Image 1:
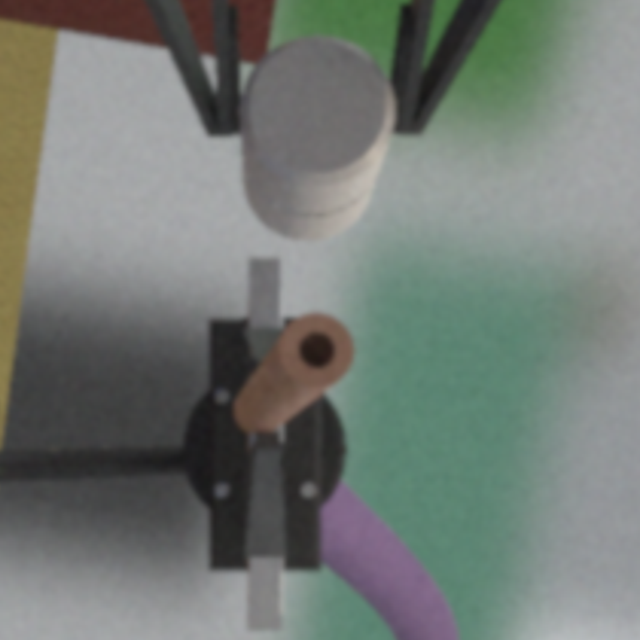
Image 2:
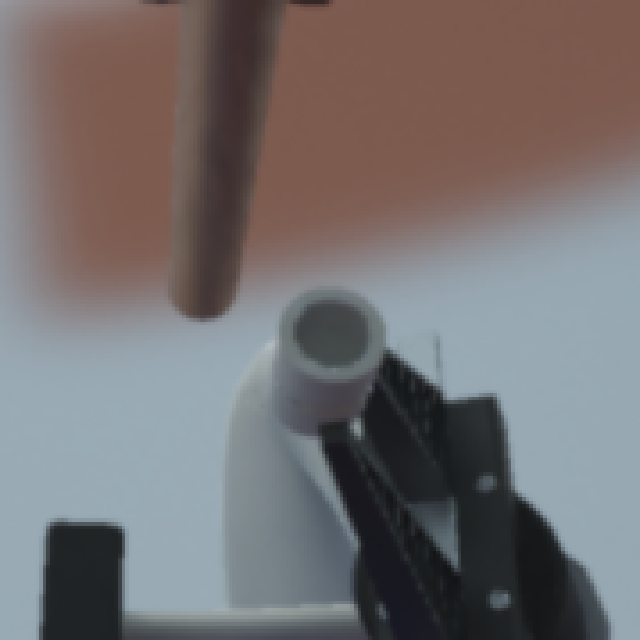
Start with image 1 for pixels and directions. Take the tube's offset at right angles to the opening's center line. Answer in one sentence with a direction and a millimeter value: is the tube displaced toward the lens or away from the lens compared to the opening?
It is displaced 25 mm toward the lens.
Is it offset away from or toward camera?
Toward
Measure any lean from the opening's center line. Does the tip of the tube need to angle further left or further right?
Further left
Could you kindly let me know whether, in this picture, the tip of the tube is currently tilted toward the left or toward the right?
The tip is tilted toward the right.
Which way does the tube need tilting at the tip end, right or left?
Left
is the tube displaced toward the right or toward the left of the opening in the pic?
toward the right
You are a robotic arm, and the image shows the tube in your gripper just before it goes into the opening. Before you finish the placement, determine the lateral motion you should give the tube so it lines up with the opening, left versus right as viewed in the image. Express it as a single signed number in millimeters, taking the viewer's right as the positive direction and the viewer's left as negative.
-7 mm
